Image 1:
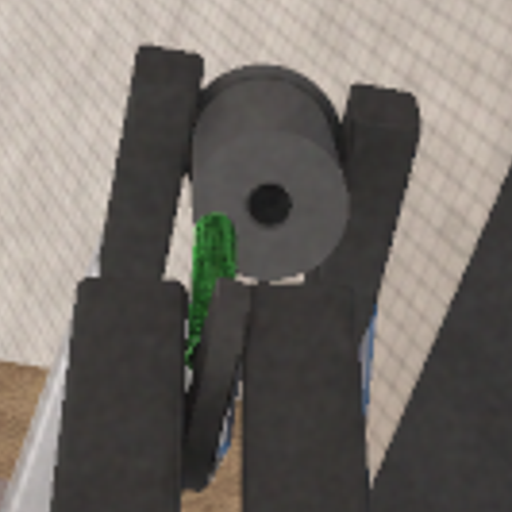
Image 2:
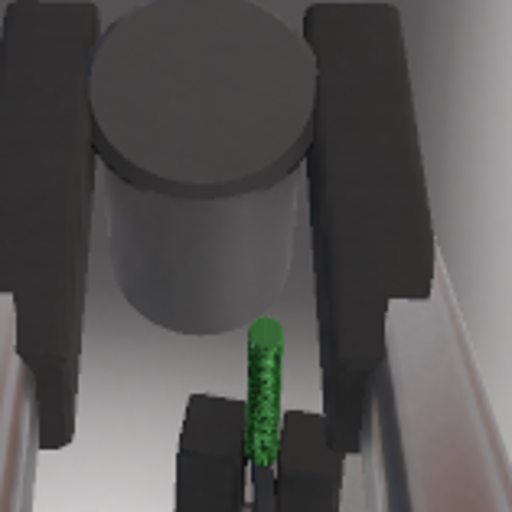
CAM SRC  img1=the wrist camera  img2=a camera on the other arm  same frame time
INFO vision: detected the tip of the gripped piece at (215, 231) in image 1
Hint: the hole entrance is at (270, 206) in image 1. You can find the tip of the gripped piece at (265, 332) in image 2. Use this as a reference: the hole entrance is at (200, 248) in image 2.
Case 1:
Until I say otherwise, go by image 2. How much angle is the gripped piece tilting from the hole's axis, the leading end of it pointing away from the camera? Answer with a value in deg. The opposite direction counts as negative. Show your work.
Leading end at (265, 332)
30 mm back along its center line: (262, 440)
If it were straight, that would be at (257, 443)
The difference has a component of 3.1 px farther from the camera
At about 8.19 px/mm, that's 3.1 / 8.19 = 0.4 mm
Its tail end leans asin(0.4 / 30) = 1° that way, so its leading end points closer to the camera
Final answer: -1
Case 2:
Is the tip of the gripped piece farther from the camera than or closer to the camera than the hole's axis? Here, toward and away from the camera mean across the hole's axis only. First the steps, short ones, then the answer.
Leading end at (265, 332), hole at (200, 248)
Gap along the axis ≈ 26.4 mm
Pushed straight in, it lands at (275, 208)
Its miss has a component of 43.9 px farther from the camera
Scale that way ≈ 9.54 px/mm
Offset = 43.9 / 9.54 = 4.6 mm
Final answer: farther
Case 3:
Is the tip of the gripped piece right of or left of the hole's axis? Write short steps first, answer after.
Leading end at (265, 332), hole at (200, 248)
Gap along the axis ≈ 26.4 mm
Pushed straight in, it lands at (275, 208)
Its miss has a component of 72.8 px right
Scale that way ≈ 10.48 px/mm
Offset = 72.8 / 10.48 = 6.9 mm
Final answer: right
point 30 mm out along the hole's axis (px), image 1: (282, 299)
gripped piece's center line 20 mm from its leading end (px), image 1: (213, 300)
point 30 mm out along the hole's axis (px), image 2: (199, 384)
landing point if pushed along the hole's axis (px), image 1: (212, 157)
